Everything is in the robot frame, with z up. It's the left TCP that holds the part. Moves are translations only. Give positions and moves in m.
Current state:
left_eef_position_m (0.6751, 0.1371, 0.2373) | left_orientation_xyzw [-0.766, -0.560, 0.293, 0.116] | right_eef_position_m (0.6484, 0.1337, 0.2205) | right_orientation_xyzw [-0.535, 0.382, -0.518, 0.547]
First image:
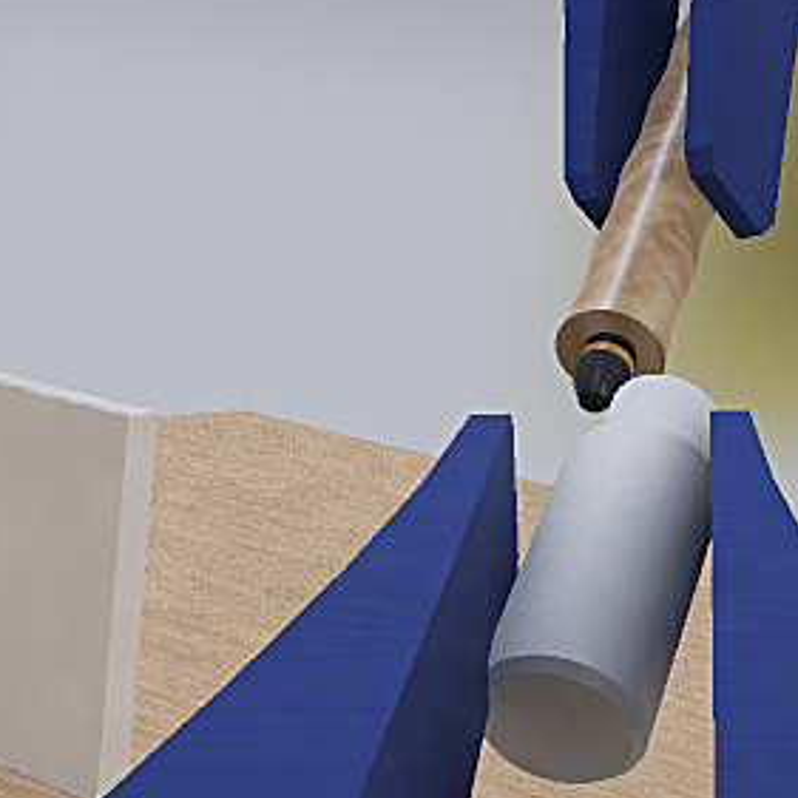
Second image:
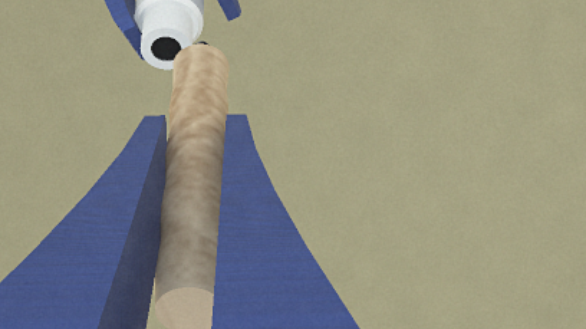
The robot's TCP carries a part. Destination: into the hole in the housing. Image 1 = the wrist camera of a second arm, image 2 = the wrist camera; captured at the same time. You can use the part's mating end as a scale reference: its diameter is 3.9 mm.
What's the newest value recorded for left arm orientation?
[-0.766, -0.560, 0.293, 0.116]
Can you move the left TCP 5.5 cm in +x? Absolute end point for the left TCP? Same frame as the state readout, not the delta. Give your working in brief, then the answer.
Now at (0.6751, 0.1371, 0.2373)
Move by (0.0550, 0.0000, 0.0000)
x: 0.6751 + 0.0550 = 0.7301
y: 0.1371 + 0.0000 = 0.1371
z: 0.2373 + 0.0000 = 0.2373
Final answer: (0.7301, 0.1371, 0.2373)
